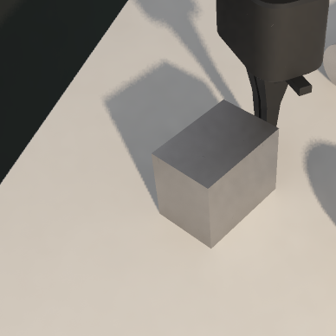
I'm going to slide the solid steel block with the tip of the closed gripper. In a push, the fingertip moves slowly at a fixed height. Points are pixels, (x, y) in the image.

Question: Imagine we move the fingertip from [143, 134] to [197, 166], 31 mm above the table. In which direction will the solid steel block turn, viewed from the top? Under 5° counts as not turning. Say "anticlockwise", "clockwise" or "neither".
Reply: anticlockwise
